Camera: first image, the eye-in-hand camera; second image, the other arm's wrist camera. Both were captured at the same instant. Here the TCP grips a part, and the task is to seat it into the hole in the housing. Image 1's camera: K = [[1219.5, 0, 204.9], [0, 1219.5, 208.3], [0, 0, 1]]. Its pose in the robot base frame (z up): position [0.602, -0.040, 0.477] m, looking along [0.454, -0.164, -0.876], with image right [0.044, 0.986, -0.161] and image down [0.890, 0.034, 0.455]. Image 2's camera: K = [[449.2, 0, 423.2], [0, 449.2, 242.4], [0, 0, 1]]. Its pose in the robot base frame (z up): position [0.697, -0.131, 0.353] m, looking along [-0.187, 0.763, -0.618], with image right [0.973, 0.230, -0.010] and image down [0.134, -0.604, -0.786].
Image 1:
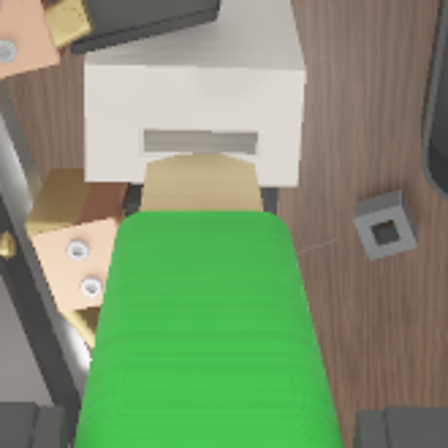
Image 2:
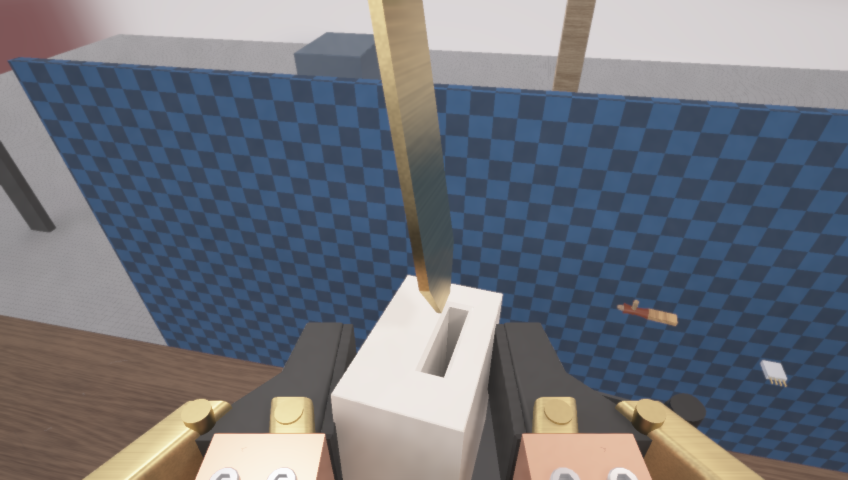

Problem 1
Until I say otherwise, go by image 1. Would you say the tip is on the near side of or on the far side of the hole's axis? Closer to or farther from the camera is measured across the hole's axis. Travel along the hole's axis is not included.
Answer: near side
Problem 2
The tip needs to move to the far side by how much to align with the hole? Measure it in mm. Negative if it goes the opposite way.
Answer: 1.0
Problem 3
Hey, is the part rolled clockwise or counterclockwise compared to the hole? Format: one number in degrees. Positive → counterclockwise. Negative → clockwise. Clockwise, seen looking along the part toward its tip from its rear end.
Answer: 1.4
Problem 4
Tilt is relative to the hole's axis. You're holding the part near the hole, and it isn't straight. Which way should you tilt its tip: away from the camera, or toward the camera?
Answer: toward
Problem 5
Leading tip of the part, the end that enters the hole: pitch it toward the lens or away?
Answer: Toward the lens
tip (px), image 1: [200, 156]
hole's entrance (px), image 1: [200, 143]
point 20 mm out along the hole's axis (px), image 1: [200, 194]
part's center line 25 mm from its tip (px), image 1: [201, 197]
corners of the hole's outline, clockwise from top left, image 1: [143, 131], [258, 133], [256, 156], [143, 153]
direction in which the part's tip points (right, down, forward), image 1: [-0.01, -0.29, 0.96]
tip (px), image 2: [443, 302]
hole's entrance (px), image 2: [447, 335]
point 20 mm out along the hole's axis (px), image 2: [453, 243]
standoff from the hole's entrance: 7.5 mm
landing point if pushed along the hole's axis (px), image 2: [441, 334]
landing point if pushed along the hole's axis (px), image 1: [200, 138]
